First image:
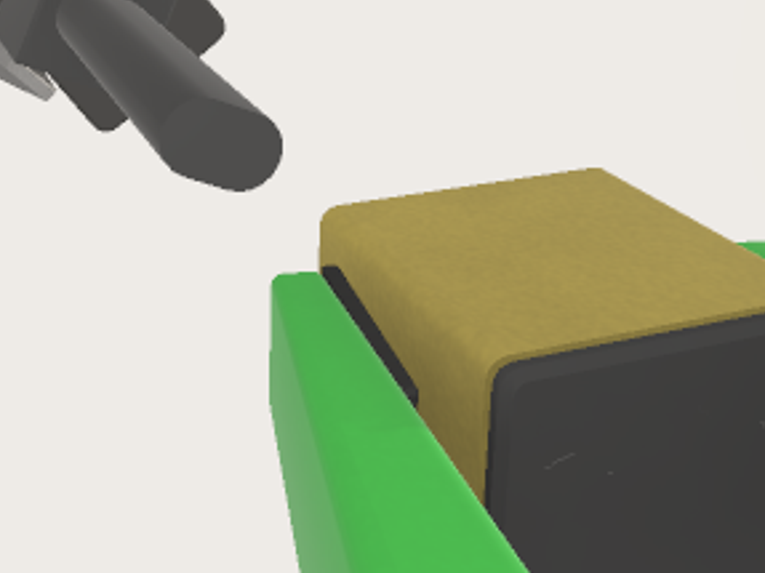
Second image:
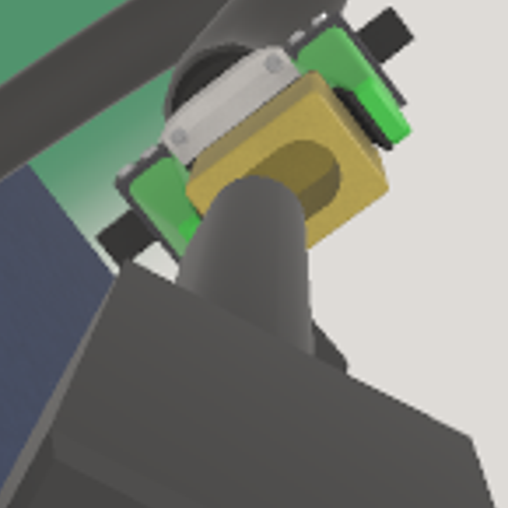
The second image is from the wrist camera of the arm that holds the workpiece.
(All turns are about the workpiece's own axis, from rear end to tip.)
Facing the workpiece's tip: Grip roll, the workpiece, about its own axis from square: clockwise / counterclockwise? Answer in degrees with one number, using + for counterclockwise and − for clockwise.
21

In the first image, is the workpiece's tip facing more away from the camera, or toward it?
toward

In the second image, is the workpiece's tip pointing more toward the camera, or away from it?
away

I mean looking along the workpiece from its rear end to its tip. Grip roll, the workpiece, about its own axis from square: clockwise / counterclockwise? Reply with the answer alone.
clockwise
